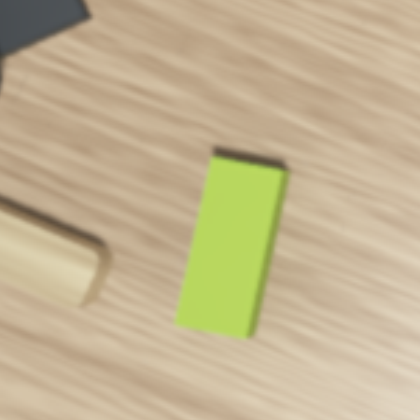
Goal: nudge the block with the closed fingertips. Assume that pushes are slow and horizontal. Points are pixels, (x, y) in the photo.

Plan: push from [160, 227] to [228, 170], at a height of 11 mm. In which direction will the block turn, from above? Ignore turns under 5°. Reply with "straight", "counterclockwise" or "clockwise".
clockwise
